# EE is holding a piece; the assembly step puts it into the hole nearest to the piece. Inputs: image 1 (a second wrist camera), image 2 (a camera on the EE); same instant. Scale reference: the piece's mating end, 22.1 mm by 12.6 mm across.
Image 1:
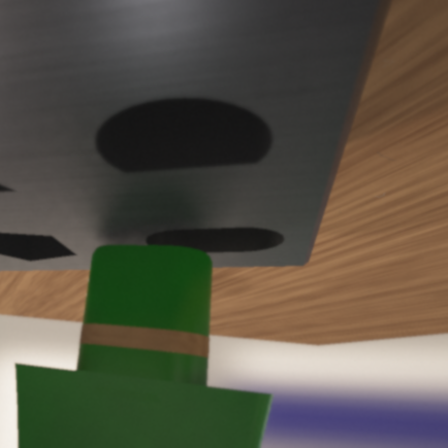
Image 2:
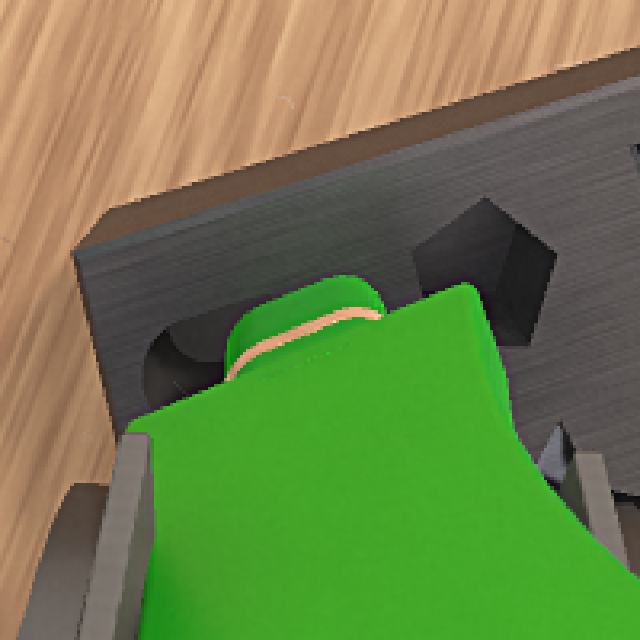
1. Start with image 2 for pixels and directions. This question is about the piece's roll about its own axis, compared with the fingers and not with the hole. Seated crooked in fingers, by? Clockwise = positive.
-23°

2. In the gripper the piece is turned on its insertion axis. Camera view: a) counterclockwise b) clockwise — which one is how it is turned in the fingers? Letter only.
a

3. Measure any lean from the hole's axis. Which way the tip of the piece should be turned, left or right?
It should be turned to the right.

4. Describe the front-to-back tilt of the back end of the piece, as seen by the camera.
Leaning toward the camera

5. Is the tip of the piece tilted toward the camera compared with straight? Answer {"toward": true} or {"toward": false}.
{"toward": false}

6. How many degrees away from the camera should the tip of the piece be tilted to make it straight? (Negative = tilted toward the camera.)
-2°

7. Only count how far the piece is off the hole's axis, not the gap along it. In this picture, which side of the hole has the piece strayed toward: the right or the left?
It has strayed toward the right.

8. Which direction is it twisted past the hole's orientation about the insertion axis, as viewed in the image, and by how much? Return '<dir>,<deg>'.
counterclockwise,3

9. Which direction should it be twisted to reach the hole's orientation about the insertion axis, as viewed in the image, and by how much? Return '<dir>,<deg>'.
clockwise,3

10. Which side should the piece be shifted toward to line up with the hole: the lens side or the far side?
the far side
